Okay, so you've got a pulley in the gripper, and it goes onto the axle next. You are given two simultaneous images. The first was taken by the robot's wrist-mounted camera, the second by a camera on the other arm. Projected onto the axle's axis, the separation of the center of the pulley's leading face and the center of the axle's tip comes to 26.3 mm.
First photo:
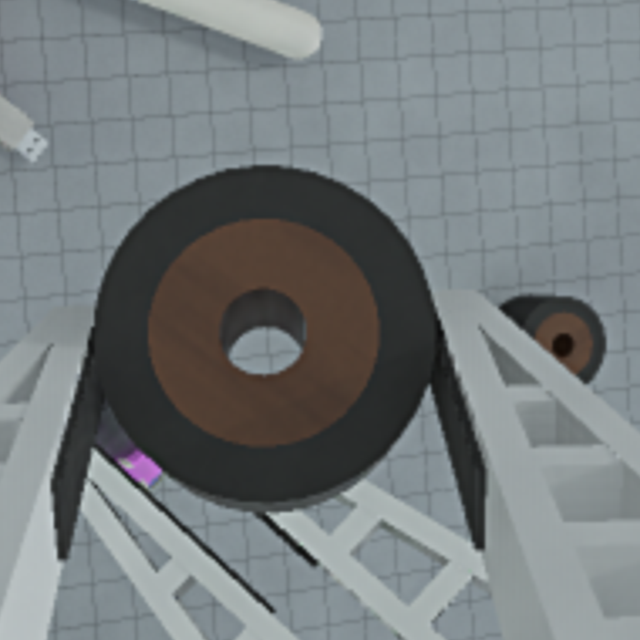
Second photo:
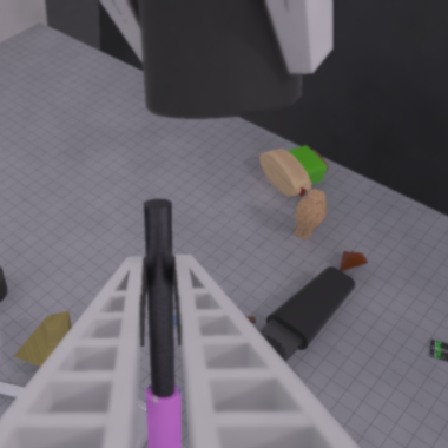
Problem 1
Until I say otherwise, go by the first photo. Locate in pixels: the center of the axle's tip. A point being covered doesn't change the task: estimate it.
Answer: (85, 388)
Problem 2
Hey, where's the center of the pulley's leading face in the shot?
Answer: (265, 364)
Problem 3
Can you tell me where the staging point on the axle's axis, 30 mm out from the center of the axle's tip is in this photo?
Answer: (58, 349)
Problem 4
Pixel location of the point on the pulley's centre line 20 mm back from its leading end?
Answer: (263, 333)
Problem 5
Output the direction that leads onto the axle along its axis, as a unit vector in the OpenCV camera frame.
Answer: [0.07, 0.15, 0.99]
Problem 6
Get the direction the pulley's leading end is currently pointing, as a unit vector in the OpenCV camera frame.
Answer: [0.11, 0.15, 0.98]
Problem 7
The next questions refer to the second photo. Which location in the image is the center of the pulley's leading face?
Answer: (220, 103)
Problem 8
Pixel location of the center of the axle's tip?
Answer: (157, 203)
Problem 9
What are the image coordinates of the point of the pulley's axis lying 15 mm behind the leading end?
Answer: (220, 20)
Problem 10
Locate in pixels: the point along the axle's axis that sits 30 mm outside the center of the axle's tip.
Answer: (153, 76)
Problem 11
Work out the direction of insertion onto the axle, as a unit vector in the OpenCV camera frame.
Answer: [0.08, 0.88, 0.46]
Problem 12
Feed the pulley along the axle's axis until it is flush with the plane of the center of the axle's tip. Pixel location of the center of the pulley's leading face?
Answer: (217, 226)
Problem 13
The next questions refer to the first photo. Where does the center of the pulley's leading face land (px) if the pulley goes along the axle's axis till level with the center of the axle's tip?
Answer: (260, 396)
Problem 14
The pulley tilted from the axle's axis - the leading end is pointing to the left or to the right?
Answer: right
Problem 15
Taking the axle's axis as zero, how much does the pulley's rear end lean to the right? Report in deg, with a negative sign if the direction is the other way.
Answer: -2
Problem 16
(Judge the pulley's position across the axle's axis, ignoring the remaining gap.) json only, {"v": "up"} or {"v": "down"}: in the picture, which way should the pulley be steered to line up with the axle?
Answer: {"v": "up"}
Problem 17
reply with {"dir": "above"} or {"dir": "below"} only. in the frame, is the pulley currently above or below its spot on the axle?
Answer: {"dir": "below"}
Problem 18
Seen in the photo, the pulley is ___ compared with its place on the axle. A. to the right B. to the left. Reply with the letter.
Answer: A
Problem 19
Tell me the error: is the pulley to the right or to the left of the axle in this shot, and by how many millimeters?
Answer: To the right, 20.4 millimeters
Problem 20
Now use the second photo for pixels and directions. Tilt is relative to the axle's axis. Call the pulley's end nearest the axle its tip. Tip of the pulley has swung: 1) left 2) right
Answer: 2
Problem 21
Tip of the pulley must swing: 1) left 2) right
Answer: 1
